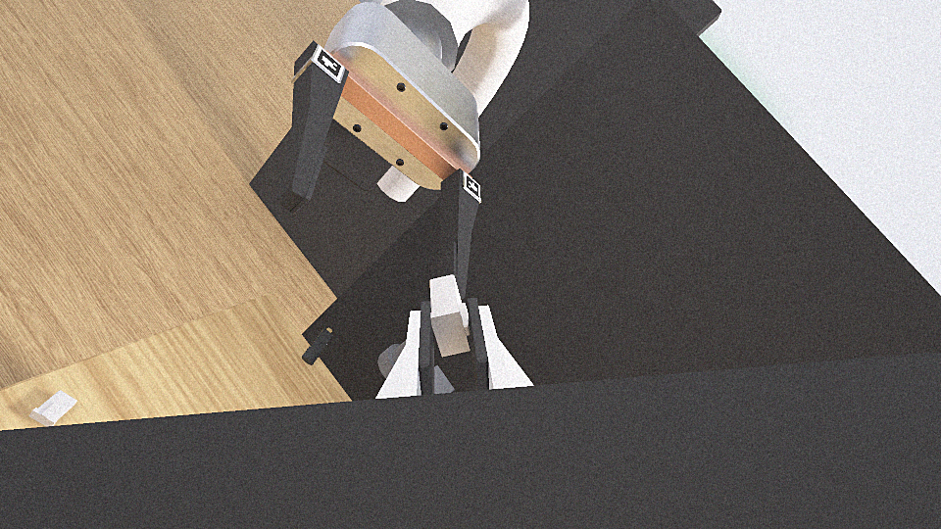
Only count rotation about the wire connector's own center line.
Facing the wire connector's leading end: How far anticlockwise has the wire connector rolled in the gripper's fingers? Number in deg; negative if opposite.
-10
